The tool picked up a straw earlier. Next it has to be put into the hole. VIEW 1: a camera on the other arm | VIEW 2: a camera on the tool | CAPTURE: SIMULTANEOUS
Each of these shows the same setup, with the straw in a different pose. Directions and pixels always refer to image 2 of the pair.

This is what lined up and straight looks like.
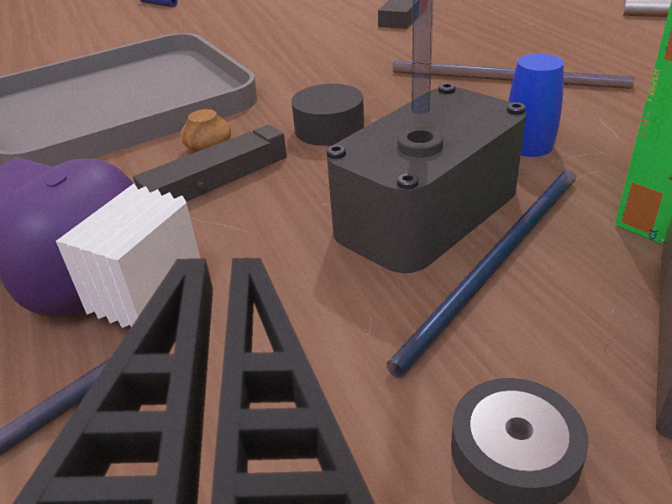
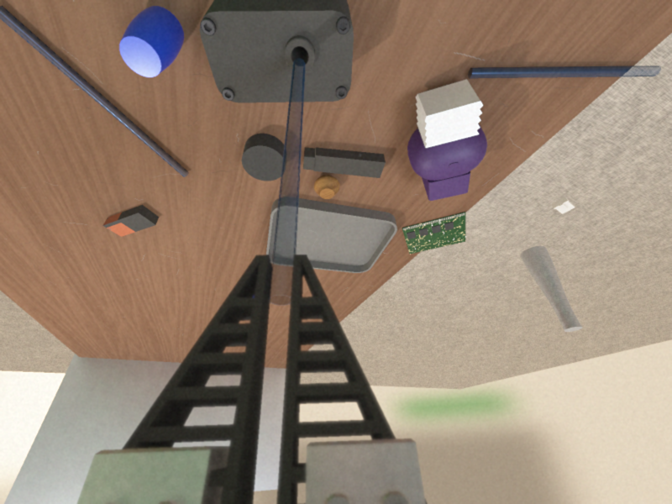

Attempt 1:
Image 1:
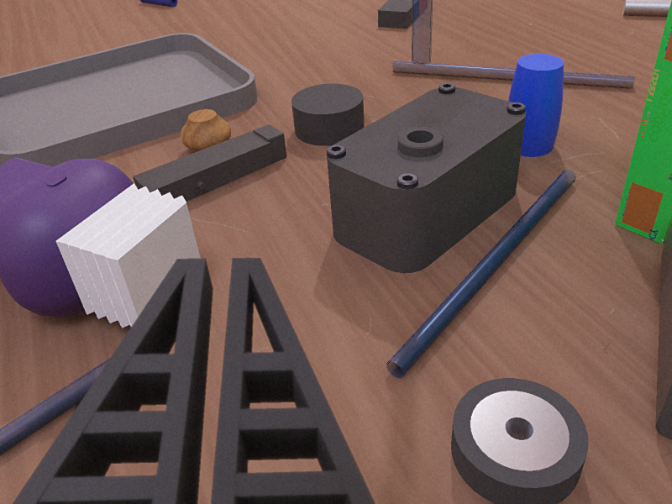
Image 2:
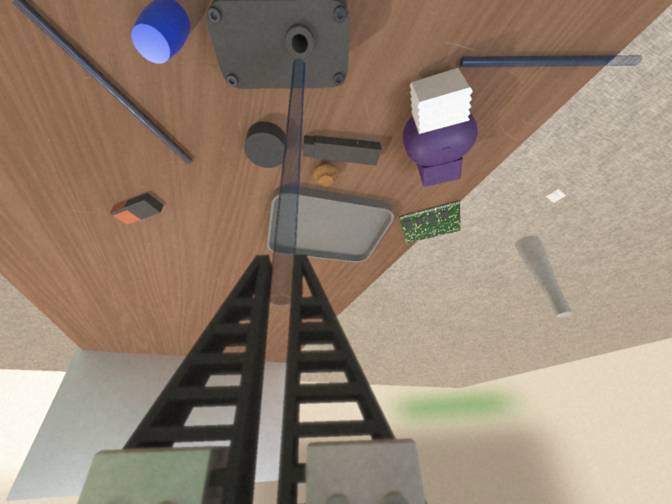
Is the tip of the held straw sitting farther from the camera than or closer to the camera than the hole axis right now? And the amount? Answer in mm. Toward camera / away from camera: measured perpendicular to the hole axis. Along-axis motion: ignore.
0.5 mm closer
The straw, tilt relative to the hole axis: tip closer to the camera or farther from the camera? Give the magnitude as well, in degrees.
0°
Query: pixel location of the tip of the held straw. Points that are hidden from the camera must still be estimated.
[299, 65]
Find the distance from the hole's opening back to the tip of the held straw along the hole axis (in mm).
27.2

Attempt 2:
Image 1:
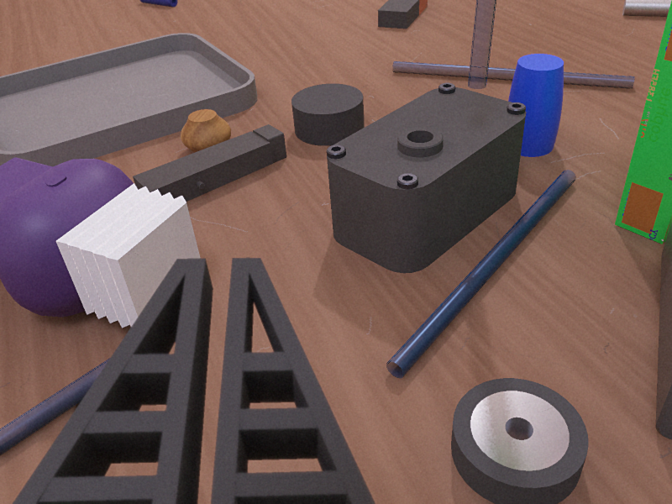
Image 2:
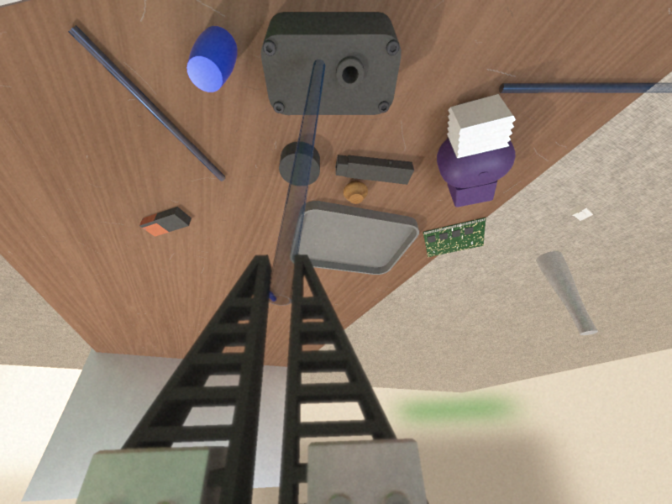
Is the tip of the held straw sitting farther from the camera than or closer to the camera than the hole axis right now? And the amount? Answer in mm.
11.6 mm closer
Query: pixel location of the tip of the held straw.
[319, 66]
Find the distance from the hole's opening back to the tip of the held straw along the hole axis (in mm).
15.3
